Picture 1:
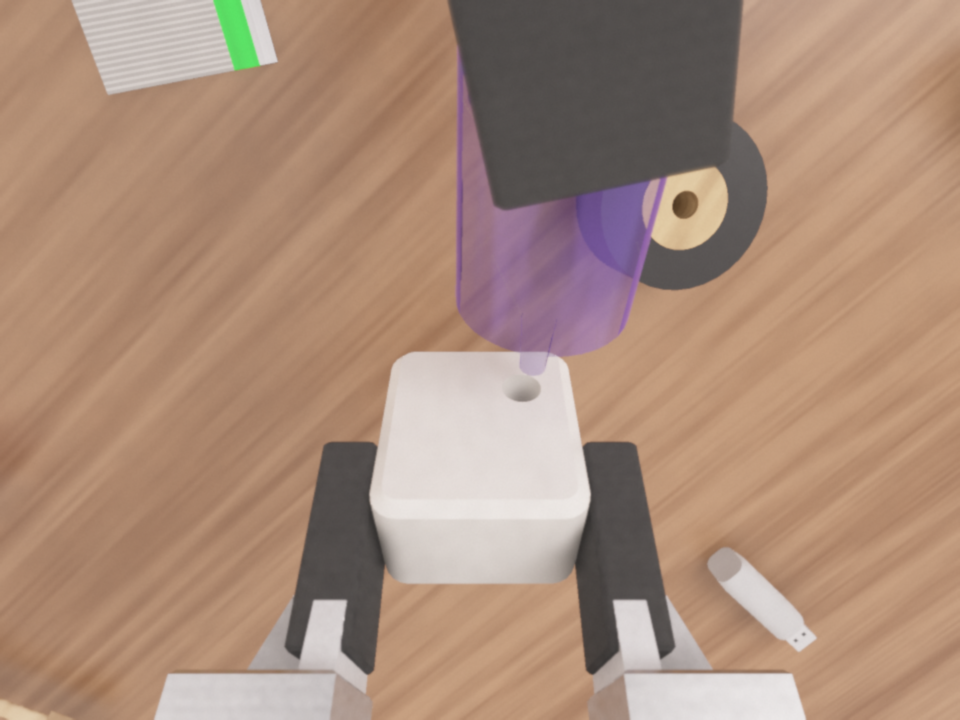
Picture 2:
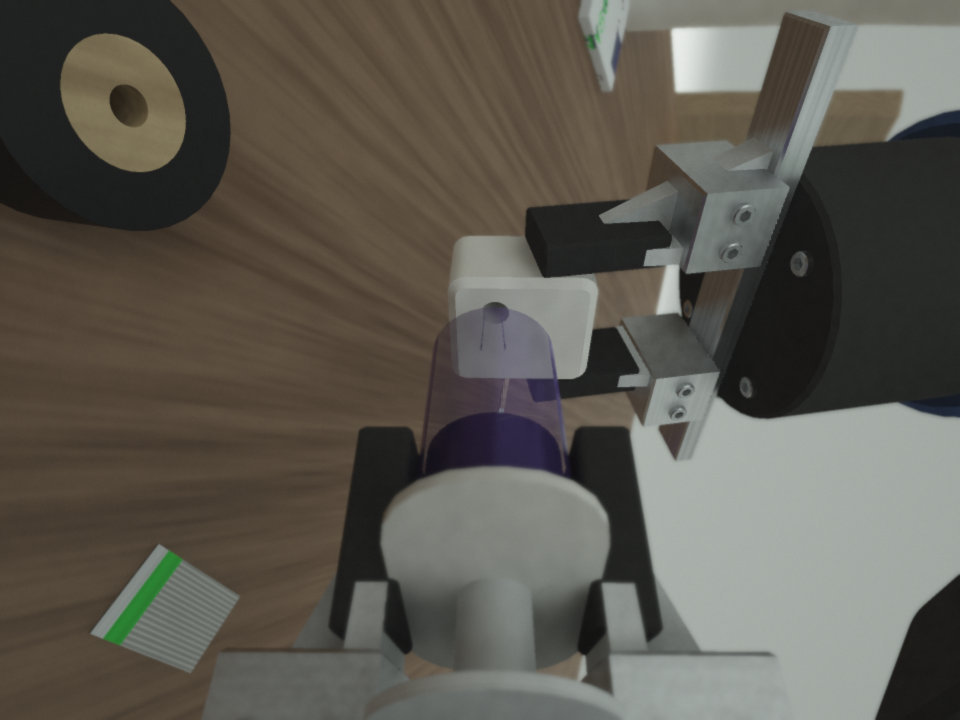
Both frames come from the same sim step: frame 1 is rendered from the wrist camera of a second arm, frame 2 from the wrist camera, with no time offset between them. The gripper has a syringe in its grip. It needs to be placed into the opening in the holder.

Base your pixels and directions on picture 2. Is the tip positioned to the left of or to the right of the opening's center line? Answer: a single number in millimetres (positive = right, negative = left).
-0.4
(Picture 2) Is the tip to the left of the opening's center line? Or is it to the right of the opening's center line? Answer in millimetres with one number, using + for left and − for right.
0.4
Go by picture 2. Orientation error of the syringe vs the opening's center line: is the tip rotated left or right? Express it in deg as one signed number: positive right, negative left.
-1
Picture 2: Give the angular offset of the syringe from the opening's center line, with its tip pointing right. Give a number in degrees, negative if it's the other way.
-1
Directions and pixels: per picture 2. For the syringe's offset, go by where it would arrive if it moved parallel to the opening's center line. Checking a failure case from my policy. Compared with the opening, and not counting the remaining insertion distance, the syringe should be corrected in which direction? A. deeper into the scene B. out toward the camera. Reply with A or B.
A
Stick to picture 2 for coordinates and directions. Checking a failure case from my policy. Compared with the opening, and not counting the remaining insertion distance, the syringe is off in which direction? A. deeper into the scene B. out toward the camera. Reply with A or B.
B
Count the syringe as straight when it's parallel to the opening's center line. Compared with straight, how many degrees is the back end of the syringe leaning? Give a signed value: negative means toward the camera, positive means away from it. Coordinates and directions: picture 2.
-2°
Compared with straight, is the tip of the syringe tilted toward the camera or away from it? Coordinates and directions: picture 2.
The tip is tilted 2° away from the camera.
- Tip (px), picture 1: (532, 366)
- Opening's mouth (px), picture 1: (521, 388)
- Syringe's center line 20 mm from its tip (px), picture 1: (548, 247)
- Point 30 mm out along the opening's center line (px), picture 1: (534, 200)
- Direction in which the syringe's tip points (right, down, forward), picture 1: [-0.03, 0.73, 0.68]
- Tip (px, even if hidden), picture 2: (492, 319)
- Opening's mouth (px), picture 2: (495, 313)
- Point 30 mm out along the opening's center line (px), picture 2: (492, 419)
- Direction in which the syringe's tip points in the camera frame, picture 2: [0.02, -0.64, 0.77]
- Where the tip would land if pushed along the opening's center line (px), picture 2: (493, 307)
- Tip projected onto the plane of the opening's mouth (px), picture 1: (530, 386)
